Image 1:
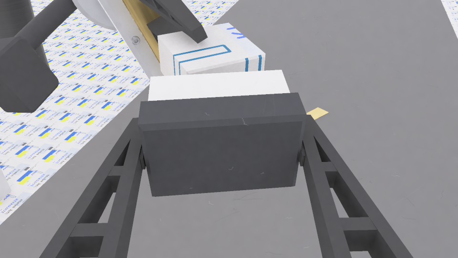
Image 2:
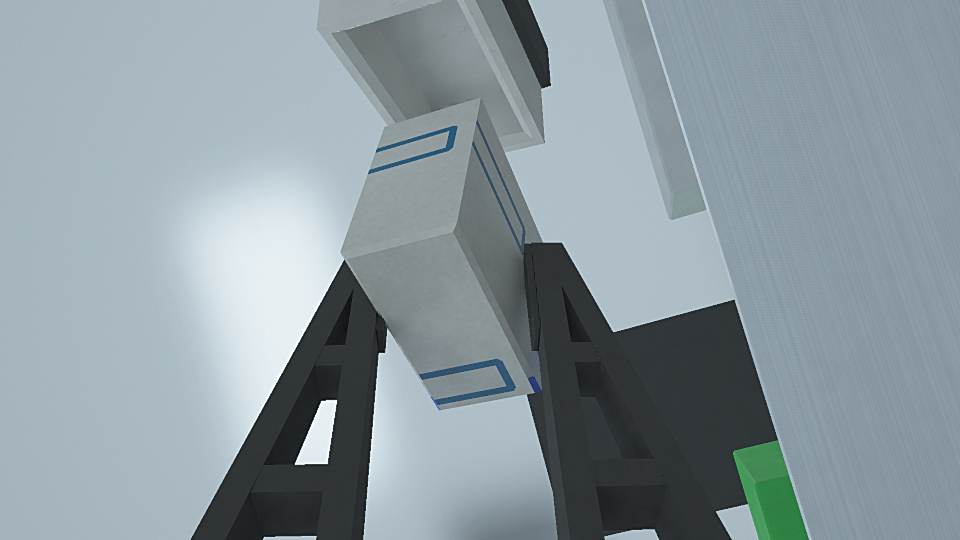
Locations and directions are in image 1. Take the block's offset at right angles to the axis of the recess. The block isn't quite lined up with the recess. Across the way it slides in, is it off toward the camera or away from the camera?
away
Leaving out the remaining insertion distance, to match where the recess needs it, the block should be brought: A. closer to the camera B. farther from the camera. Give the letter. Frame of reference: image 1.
A
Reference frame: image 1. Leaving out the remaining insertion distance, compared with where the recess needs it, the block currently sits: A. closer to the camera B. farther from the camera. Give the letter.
B
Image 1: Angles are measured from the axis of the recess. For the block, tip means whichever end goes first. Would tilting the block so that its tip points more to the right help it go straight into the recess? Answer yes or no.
no
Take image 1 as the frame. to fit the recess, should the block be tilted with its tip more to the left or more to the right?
left
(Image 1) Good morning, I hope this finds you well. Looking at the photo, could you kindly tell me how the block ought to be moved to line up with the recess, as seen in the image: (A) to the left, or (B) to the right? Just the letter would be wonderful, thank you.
A
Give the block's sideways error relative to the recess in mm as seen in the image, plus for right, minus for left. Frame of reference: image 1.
+4.3 mm
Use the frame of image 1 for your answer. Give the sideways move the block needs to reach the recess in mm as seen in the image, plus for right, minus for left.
-4.3 mm
